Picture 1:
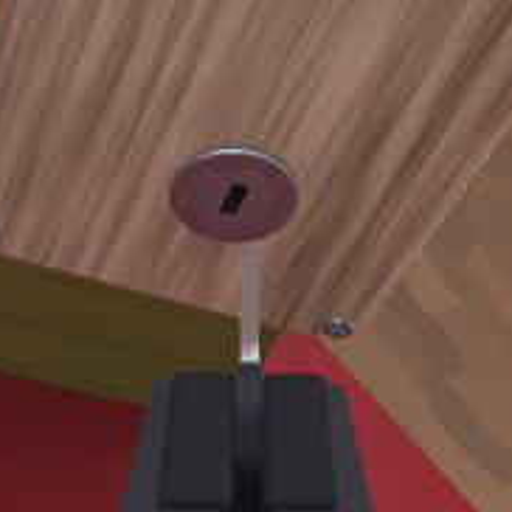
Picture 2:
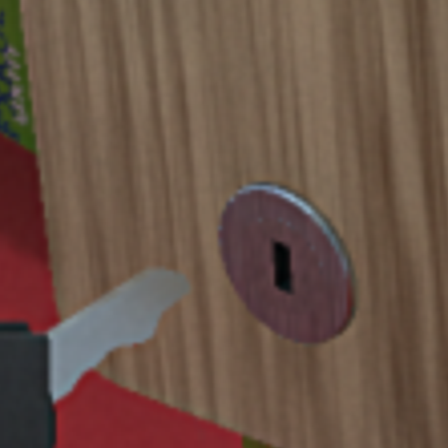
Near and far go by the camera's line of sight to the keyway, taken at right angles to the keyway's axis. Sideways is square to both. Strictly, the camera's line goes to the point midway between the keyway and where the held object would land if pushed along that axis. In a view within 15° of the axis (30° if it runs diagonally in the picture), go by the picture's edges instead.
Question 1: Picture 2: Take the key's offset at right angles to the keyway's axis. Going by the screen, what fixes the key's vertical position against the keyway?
Bring it lower

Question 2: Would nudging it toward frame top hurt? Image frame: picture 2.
Yes

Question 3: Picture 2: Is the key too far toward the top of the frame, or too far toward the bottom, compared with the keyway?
Too far toward the top

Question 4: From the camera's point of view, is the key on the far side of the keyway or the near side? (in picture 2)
The near side

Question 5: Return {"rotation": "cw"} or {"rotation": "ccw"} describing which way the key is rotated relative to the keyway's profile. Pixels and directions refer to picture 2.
{"rotation": "ccw"}

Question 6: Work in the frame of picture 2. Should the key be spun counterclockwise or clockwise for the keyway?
Clockwise

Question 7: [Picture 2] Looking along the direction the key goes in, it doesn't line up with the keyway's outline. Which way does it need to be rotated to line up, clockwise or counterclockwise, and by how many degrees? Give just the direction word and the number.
clockwise 21
